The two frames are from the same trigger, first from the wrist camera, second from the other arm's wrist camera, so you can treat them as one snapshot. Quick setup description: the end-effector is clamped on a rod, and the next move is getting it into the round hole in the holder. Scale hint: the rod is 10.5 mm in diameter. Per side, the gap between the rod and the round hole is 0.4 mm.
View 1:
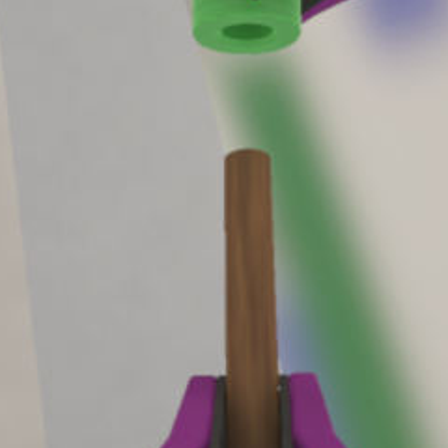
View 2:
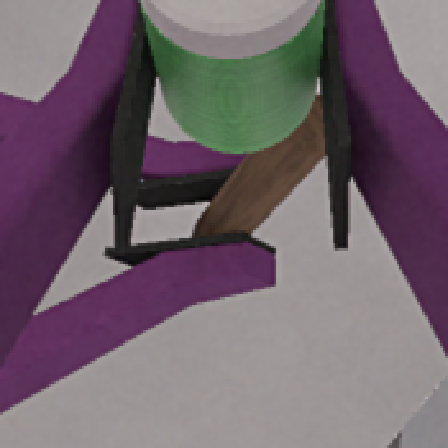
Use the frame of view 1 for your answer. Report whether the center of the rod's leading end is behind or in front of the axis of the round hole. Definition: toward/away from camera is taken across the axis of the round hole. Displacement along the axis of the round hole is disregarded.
Behind

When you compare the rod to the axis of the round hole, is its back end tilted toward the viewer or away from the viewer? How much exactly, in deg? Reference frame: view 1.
Toward, 15.0°

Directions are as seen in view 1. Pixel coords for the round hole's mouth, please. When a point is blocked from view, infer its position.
[246, 35]

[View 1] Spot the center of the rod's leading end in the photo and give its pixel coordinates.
[247, 159]

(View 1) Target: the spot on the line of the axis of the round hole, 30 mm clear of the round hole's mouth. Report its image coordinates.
[249, 171]

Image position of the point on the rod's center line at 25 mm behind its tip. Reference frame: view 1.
[249, 265]

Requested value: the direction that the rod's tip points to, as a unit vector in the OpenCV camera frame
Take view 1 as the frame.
[-0.03, -0.89, 0.45]

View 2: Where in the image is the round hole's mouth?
[239, 70]

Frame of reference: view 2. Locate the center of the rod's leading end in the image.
[311, 123]

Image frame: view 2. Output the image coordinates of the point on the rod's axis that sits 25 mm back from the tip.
[273, 168]

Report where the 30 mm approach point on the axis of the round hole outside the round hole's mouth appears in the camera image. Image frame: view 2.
[244, 136]

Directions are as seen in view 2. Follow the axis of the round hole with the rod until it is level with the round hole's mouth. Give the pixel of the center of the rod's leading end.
[315, 67]

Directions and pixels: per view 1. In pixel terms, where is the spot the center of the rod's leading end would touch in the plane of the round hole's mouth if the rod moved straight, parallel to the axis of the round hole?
[245, 54]
